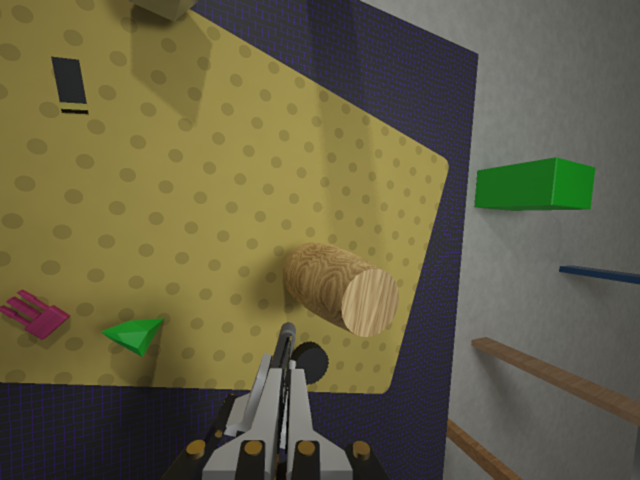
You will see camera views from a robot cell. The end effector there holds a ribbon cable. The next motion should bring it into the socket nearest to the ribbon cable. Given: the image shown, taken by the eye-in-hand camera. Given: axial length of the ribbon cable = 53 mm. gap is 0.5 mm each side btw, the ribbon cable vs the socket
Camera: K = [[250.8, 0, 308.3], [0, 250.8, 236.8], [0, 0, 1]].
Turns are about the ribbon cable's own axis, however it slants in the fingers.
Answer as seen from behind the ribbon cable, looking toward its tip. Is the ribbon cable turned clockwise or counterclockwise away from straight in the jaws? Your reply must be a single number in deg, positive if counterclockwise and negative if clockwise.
-5.2
